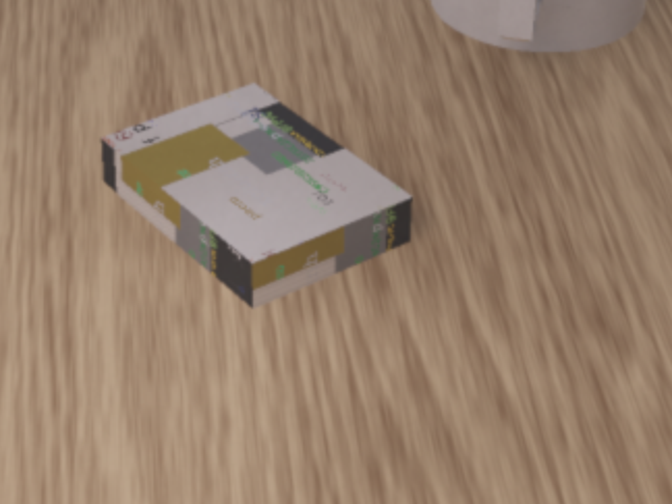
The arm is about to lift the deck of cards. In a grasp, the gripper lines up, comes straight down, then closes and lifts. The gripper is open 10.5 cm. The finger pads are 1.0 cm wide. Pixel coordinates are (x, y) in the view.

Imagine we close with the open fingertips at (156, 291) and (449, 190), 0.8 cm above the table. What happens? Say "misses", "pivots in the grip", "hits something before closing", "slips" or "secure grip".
secure grip
